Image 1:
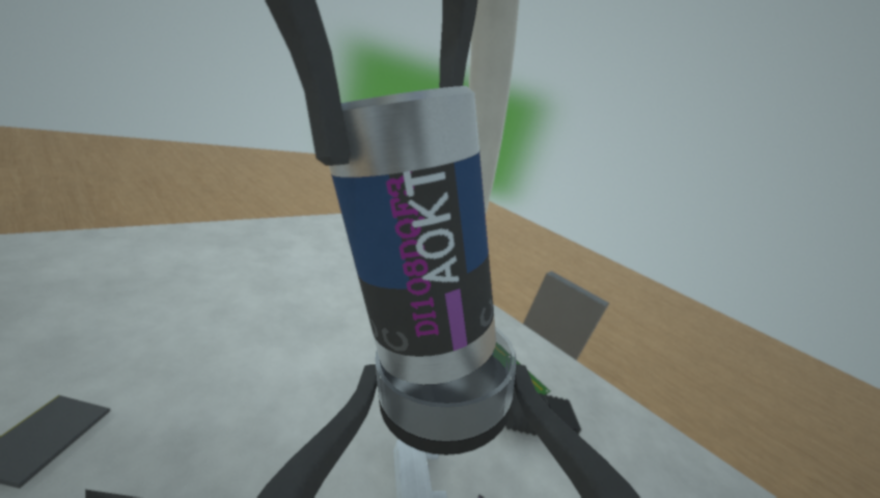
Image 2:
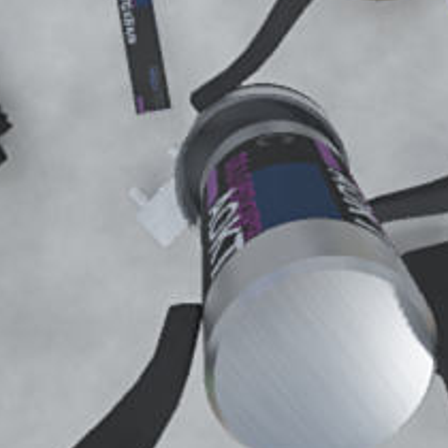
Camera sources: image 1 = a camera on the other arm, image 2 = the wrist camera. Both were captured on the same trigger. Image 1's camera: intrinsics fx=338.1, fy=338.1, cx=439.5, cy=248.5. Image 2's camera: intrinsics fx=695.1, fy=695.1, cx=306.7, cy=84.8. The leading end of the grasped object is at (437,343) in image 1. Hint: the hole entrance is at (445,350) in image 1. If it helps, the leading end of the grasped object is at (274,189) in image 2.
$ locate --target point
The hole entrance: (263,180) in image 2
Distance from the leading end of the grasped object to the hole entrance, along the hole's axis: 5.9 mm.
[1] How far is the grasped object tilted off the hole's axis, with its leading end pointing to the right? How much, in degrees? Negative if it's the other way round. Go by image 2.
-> -5
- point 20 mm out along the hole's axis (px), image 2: (263,197)
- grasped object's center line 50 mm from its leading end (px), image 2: (295,262)
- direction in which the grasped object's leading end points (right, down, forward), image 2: [-0.15, -0.24, 0.96]
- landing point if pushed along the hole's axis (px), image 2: (274,184)
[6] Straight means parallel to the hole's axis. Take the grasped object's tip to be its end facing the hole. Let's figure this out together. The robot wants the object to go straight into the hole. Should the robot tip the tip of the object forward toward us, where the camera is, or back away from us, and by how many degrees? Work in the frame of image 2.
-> Back away from us, 6 degrees.
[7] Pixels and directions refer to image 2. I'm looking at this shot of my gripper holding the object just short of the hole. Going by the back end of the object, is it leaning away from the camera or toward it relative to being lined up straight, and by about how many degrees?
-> Away from the camera, 6°
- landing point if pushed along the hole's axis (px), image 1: (437,354)
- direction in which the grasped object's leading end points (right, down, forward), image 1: [0.14, 0.91, 0.39]
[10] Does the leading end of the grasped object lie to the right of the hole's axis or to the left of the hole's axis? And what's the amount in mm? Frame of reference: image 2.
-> right, 3.7 mm
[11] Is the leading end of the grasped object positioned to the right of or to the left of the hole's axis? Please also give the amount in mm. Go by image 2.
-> right, 3.7 mm
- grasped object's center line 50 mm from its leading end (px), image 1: (418,232)
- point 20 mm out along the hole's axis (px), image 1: (445,311)
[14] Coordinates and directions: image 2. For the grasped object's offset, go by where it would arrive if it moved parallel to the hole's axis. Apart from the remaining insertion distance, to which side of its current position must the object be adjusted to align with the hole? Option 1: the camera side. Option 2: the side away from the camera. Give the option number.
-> 1
